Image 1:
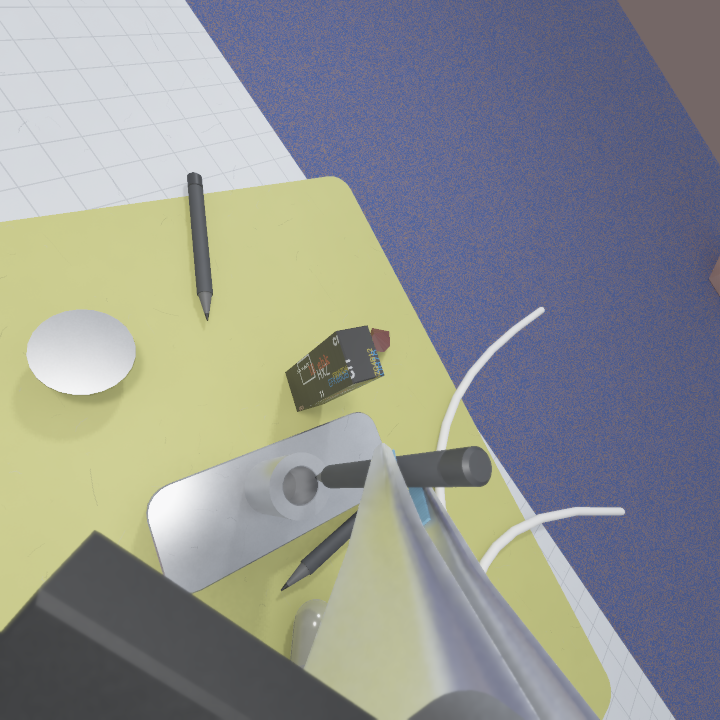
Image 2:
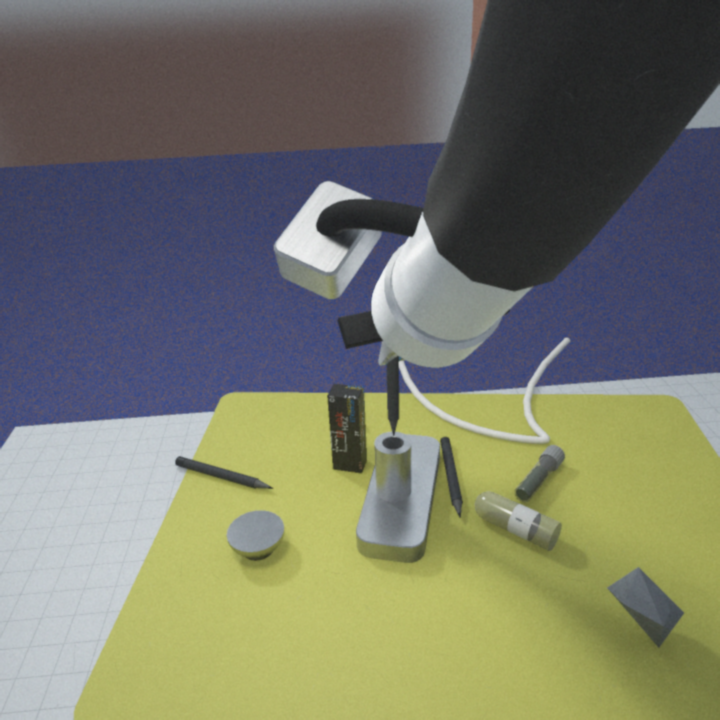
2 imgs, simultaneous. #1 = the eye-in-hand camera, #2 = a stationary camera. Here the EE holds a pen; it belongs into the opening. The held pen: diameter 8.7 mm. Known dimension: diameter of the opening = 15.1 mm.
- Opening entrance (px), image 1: [301, 485]
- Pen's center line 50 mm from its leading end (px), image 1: [376, 473]
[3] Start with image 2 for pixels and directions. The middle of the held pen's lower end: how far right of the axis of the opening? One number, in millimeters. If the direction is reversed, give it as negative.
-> 0.6
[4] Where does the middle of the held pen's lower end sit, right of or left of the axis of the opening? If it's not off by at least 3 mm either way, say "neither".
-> neither
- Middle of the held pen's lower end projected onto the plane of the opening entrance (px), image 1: [314, 477]
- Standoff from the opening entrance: 1.1 mm
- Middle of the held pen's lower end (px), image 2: [393, 435]
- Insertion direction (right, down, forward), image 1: [-0.47, 0.28, 0.84]
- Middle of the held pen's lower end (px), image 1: [315, 477]
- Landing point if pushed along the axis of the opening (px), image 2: [393, 437]
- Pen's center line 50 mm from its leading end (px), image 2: [392, 376]
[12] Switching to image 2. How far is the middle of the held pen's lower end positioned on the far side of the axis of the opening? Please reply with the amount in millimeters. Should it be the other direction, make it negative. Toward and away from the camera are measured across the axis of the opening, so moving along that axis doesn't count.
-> 6.6
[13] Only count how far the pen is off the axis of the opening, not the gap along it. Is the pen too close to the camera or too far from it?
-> Too far
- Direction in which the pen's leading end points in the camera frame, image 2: [0.04, 0.87, 0.50]
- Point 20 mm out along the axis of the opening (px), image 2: [392, 419]
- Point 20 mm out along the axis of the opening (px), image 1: [320, 484]
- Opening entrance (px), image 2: [393, 442]
